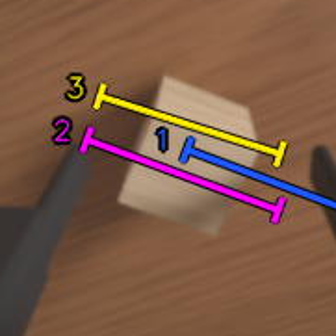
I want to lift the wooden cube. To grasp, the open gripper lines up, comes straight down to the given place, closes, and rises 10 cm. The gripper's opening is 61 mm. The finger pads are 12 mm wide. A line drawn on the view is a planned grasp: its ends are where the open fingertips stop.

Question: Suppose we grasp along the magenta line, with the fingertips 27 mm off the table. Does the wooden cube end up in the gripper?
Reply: Yes.
